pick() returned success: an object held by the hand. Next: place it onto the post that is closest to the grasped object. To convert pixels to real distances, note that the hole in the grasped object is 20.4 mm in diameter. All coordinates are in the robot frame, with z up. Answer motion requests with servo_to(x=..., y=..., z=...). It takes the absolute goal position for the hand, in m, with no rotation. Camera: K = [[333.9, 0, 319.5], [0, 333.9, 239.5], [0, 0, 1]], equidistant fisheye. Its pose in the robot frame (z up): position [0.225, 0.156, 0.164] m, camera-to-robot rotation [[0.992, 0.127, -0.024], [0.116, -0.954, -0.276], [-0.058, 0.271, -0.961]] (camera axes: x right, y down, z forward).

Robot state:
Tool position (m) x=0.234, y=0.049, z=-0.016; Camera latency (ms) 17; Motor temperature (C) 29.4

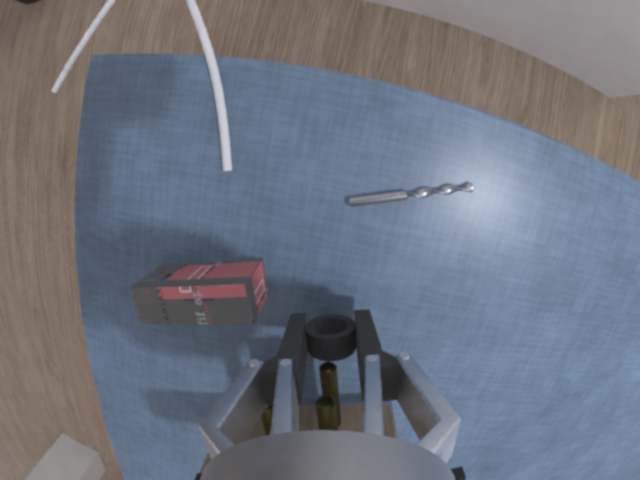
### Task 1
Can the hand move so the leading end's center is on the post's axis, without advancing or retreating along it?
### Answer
servo_to(x=0.231, y=0.048, z=-0.012)
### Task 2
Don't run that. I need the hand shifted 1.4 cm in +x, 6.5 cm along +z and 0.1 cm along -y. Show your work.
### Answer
Now at x=0.234, y=0.049, z=-0.016
Move by x=0.014, y=-0.001, z=0.065
x: 0.234 + 0.014 = 0.248
y: 0.049 - 0.001 = 0.048
z: -0.016 + 0.065 = 0.049
=> servo_to(x=0.248, y=0.048, z=0.049)
